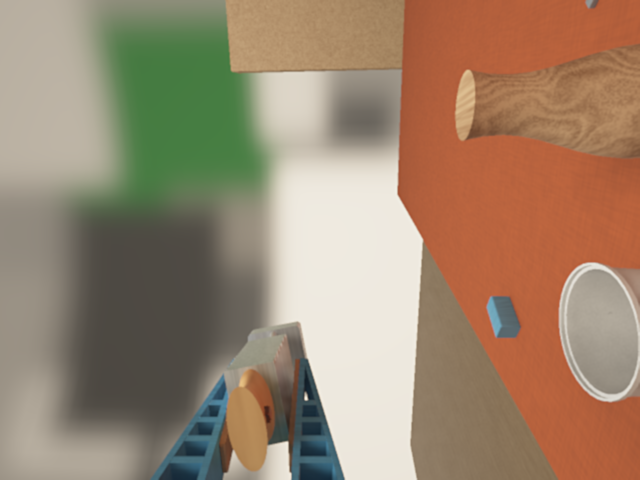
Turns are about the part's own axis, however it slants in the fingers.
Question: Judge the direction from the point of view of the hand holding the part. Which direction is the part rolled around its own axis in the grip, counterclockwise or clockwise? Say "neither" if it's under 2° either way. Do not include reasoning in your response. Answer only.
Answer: Counterclockwise
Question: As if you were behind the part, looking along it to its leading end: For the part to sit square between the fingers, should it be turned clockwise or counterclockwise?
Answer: Clockwise
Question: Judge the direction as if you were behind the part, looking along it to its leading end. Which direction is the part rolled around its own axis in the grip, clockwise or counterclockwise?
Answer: Counterclockwise
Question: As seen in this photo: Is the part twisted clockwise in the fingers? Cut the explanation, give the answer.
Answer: No
